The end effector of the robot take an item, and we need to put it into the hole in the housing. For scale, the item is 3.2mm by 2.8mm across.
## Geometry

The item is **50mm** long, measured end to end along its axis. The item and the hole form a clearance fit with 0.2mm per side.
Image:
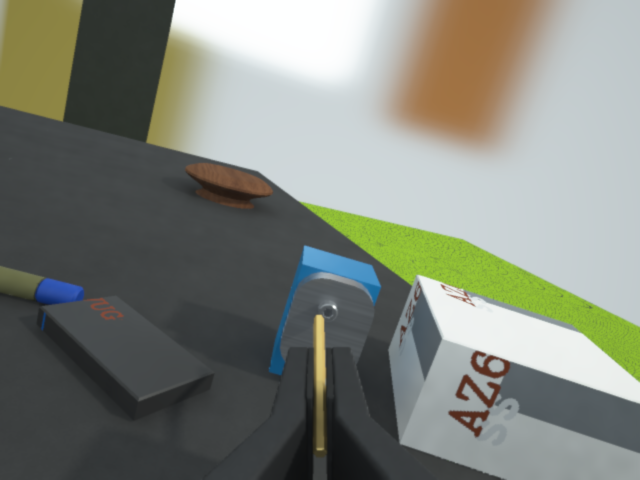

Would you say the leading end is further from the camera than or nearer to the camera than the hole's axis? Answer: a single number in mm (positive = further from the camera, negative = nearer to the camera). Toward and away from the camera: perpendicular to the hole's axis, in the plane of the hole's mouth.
-5.8
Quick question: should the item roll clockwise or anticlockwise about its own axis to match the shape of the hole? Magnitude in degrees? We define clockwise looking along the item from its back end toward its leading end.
Can't tell exactly from this view: probably between 39 degrees clockwise and 11 degrees clockwise. I'd look again from closer, or from another side.
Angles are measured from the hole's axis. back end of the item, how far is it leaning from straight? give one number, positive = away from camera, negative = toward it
+12°
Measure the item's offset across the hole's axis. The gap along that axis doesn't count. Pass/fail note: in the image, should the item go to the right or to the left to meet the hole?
To the right
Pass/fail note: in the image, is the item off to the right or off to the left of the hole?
Off to the left
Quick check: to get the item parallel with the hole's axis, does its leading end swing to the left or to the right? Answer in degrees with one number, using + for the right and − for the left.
-1
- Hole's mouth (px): x=328, y=313
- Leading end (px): x=318, y=318
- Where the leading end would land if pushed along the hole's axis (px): x=318, y=298
